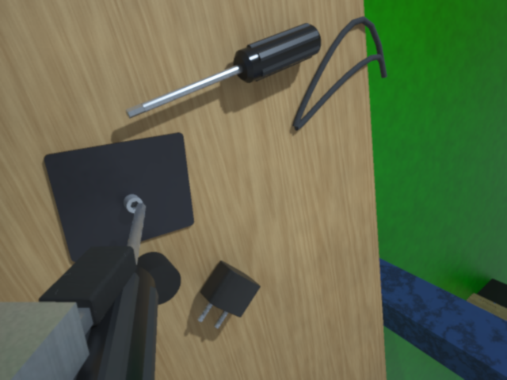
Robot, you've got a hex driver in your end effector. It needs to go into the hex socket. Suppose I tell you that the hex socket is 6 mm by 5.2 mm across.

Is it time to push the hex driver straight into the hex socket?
No. Tilt the hex driver's back end 21 deg right, pivoting on its tip. Shift the hex driver 4.2 mm down in the image. Then slide it straight in.
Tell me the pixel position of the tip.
(141, 206)
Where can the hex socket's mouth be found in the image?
(135, 205)
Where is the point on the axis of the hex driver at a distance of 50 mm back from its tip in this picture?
(133, 246)
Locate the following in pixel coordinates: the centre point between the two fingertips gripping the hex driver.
(121, 296)
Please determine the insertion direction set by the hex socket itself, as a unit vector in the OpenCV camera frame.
[-0.56, -0.26, 0.79]
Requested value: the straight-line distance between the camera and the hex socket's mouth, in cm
23.8 cm
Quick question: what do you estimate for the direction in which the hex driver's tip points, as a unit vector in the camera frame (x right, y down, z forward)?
[-0.22, -0.33, 0.92]
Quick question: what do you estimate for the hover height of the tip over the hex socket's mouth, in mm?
15.3 mm
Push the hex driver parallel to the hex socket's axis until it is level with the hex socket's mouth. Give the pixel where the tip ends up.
(133, 199)
